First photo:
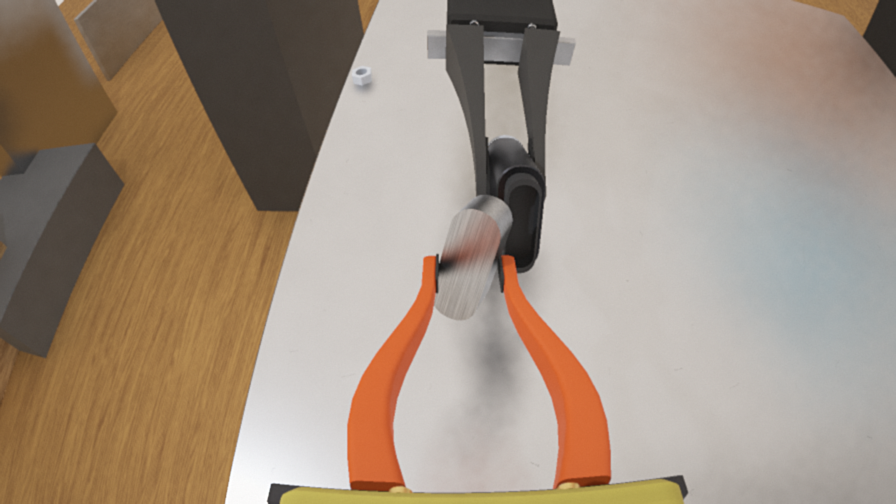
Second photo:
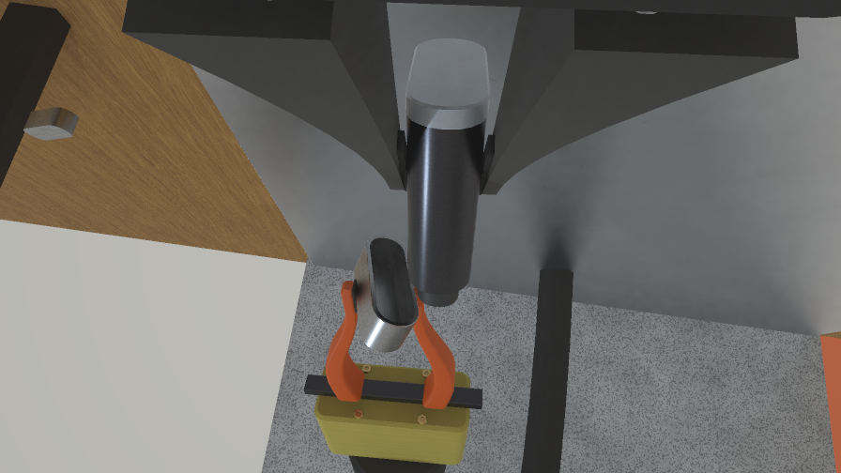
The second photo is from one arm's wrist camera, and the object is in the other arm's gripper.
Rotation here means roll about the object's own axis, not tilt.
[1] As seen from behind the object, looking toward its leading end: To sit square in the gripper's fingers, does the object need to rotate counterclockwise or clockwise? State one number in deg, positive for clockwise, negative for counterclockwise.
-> -15.1

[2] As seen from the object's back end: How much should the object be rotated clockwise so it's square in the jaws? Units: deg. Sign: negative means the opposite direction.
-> -15.1

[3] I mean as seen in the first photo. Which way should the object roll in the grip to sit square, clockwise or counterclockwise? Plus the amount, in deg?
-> Counterclockwise, 15.1°

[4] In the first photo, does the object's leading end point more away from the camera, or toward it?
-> Away

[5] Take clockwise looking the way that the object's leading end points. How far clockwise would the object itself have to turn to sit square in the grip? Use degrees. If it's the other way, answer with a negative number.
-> -15.1
